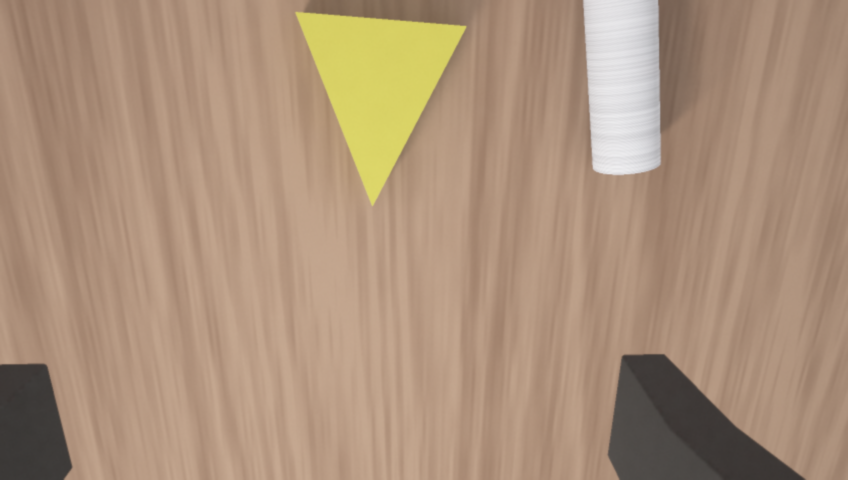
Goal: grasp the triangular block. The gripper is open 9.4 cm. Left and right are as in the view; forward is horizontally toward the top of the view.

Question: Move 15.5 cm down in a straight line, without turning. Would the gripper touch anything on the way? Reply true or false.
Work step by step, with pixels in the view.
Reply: Path of the gripper's tip: [342, 413] to [375, 181]
Height above the table: 16.9 cm to 1.4 cm
Nothing is in the way.
Answer: false
